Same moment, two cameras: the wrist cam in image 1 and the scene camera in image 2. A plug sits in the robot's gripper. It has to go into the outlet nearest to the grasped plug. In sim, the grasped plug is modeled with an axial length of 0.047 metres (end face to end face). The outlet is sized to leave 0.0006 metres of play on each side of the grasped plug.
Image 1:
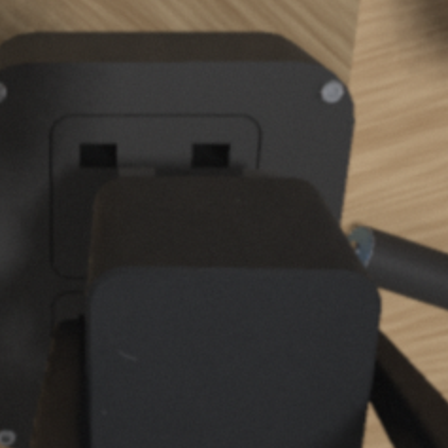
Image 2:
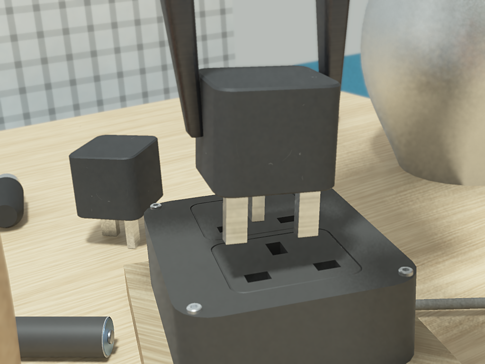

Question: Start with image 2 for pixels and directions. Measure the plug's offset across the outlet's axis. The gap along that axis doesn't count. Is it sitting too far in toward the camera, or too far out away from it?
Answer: Too far in toward the camera
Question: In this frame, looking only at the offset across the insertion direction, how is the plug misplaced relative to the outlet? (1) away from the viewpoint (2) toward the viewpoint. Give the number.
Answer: 2
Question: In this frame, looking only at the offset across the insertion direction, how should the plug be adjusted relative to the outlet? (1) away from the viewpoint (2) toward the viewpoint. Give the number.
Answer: 1
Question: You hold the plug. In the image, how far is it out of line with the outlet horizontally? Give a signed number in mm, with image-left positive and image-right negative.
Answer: +6 mm
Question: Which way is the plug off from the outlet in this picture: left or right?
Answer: left
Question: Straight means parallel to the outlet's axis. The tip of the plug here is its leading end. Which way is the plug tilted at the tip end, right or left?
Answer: Left
